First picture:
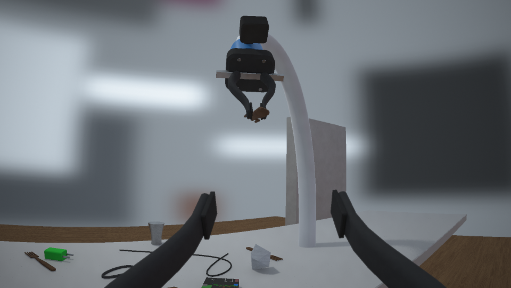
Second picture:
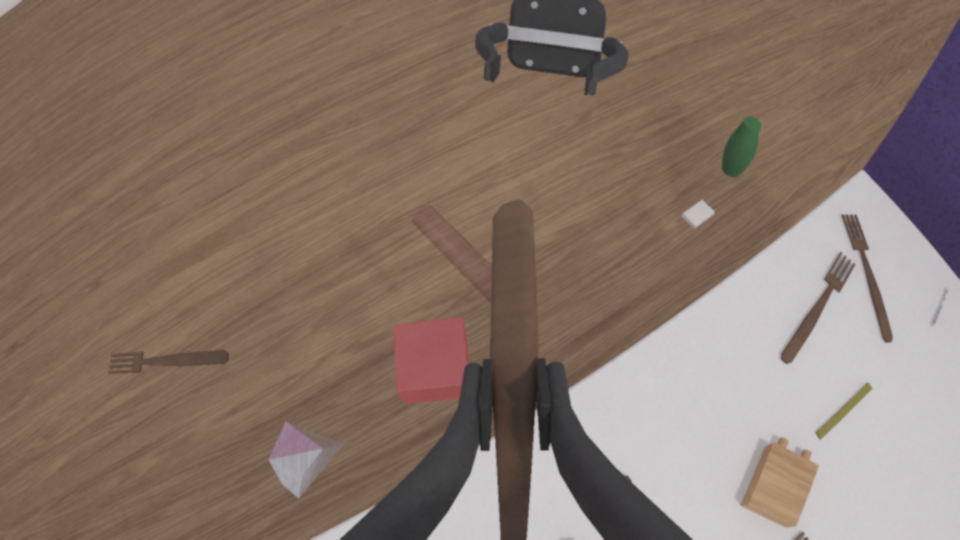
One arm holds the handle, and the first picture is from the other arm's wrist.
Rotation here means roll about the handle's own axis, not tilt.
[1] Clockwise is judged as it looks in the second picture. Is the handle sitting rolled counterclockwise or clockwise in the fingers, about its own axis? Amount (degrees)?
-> counterclockwise, 24°
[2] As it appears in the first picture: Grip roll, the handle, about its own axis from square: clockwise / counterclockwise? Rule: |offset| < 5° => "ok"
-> clockwise
